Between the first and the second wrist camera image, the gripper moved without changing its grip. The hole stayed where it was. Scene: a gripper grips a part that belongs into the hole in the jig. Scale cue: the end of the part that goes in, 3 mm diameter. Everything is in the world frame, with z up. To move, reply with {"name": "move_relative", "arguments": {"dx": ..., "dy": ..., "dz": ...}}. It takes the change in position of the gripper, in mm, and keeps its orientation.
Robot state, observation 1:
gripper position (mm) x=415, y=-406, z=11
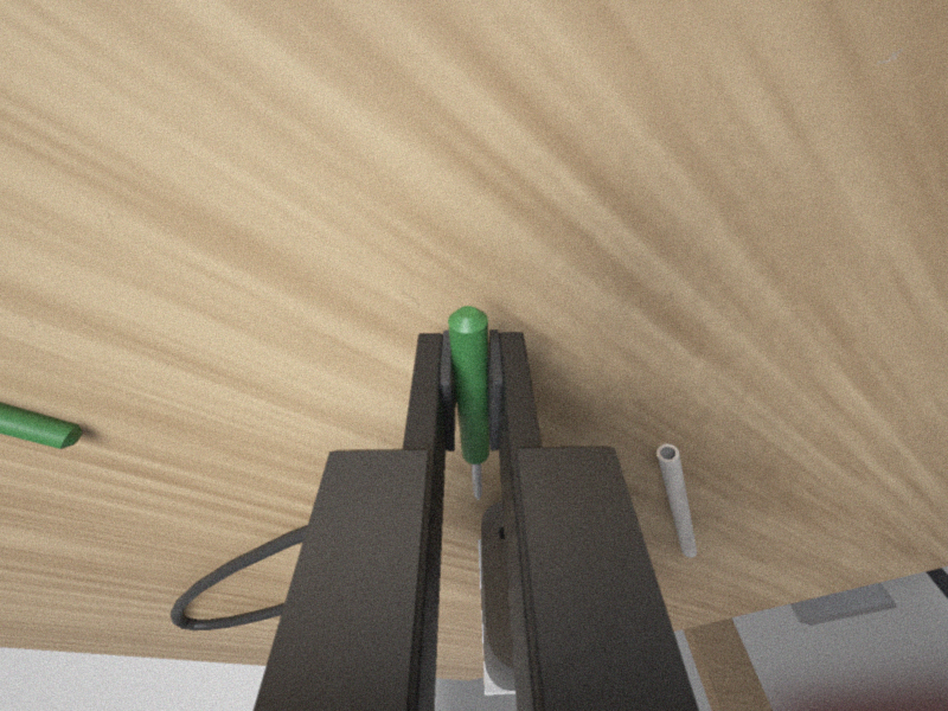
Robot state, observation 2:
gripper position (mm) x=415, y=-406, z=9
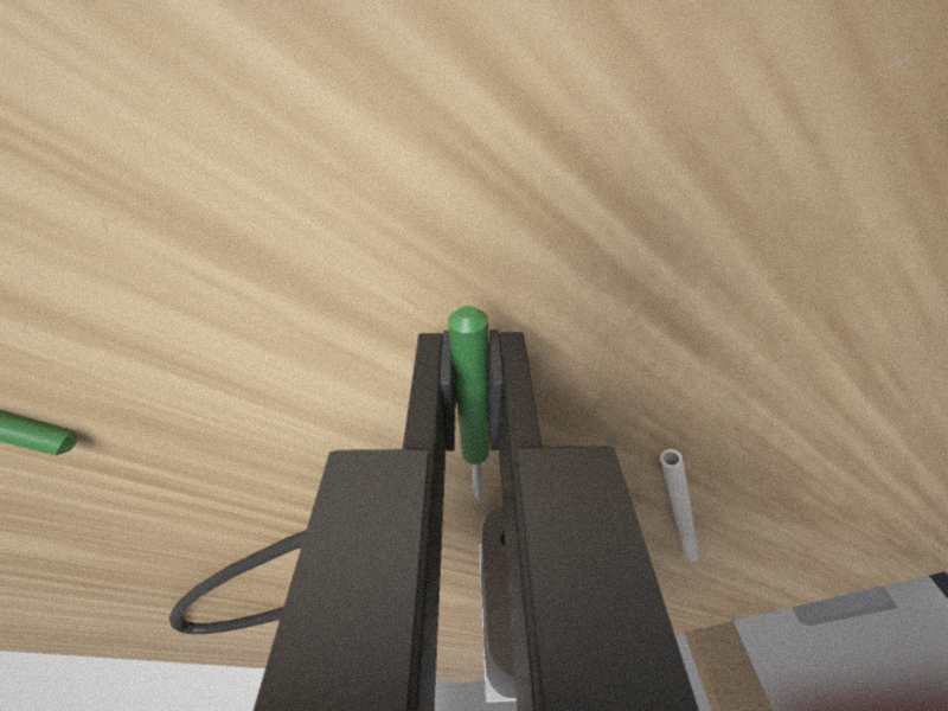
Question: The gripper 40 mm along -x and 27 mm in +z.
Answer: {"name": "move_relative", "arguments": {"dx": -40, "dy": 0, "dz": 27}}
